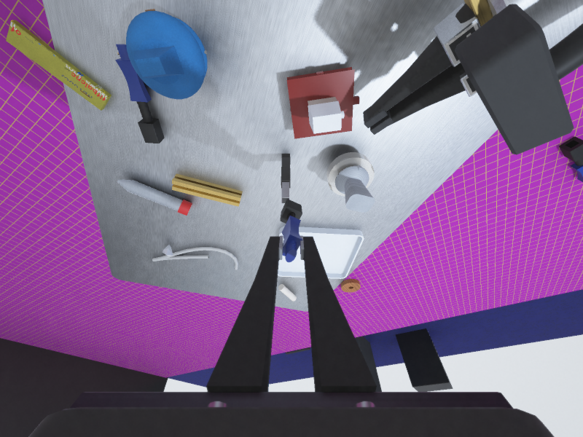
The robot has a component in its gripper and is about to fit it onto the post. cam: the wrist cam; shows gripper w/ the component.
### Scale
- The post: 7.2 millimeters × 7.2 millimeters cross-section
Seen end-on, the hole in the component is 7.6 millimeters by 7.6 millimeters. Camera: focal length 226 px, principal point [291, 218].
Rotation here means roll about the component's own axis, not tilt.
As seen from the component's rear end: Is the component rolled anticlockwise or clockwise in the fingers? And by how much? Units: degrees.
25° clockwise
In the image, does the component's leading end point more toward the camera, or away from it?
Away
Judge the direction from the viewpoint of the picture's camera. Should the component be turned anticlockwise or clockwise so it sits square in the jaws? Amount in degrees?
25° anticlockwise
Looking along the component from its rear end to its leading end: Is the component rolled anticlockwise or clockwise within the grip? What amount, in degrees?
25° clockwise
